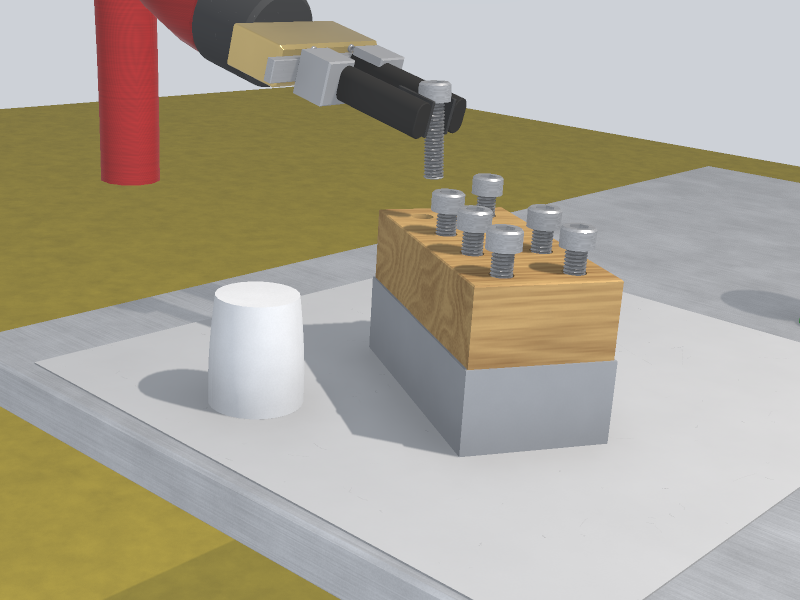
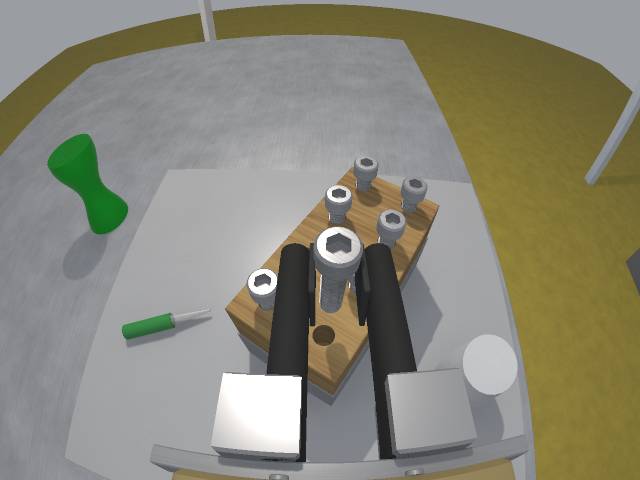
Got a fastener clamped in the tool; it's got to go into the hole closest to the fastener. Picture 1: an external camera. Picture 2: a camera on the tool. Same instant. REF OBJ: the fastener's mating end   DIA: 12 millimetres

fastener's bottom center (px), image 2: [330, 303]
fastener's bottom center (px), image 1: [433, 177]
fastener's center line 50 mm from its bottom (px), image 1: [435, 91]
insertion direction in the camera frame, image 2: [0.00, 0.60, 0.80]

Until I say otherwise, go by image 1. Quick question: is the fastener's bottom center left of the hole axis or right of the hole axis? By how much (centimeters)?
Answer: right, 0.5 cm

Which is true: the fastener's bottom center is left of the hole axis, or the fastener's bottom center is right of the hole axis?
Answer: right
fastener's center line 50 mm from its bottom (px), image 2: [337, 252]
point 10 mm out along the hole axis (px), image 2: [323, 329]
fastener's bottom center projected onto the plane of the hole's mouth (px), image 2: [329, 321]
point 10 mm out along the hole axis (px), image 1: [423, 200]

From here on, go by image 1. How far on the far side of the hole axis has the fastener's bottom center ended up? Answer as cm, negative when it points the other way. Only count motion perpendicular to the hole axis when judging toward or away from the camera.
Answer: -0.8
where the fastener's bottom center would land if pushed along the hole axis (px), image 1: [430, 220]
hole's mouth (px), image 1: [422, 216]

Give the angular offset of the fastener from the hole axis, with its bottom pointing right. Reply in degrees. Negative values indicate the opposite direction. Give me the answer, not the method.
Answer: 3
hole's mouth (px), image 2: [323, 335]
